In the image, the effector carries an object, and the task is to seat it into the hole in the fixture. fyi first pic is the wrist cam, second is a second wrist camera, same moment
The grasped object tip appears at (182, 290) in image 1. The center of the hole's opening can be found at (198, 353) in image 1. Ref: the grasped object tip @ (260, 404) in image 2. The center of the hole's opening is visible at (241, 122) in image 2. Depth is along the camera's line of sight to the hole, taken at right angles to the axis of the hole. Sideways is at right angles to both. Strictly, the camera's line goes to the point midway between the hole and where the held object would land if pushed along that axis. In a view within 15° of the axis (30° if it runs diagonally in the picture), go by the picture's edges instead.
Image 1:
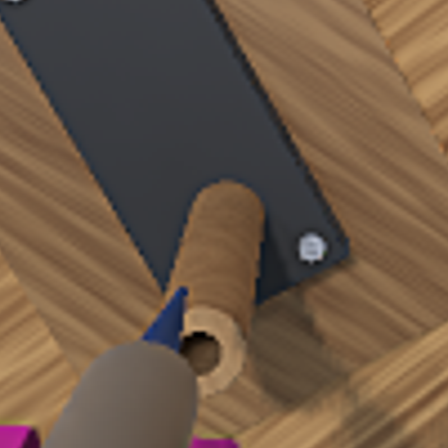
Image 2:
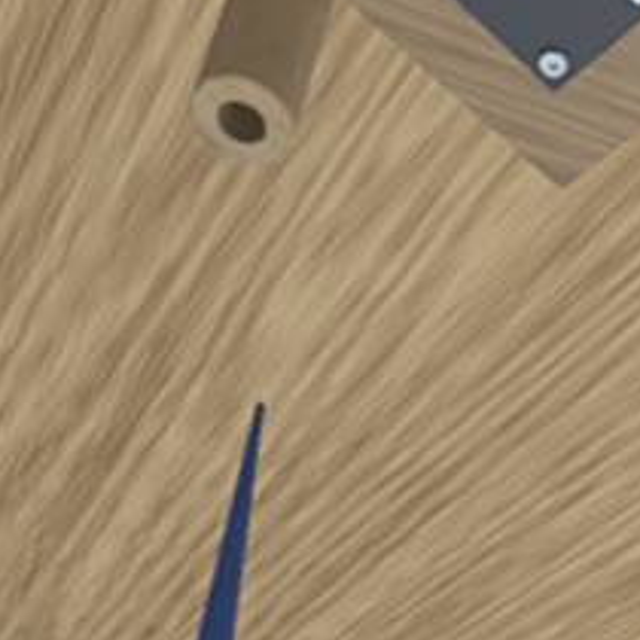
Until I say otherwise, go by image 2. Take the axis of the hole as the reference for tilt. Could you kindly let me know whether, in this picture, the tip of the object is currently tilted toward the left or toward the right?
The tip is tilted toward the left.
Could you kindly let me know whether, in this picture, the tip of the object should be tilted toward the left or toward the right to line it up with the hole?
The tip should be tilted toward the right.
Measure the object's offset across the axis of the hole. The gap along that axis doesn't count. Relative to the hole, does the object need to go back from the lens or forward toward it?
Forward toward the lens, 14.4 mm.
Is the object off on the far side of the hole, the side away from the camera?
Yes
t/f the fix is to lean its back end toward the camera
true
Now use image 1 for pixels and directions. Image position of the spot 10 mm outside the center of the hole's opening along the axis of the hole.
(193, 376)
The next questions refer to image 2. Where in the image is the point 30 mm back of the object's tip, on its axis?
(221, 607)
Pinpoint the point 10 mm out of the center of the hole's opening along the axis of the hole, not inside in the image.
(224, 175)
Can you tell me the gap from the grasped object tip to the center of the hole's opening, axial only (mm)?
31.9 mm
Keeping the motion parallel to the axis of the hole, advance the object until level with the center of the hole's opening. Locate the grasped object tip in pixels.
(306, 232)
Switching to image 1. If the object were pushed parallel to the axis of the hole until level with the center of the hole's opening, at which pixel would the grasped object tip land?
(199, 228)
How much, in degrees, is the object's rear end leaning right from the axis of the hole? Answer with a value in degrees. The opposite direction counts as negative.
-1
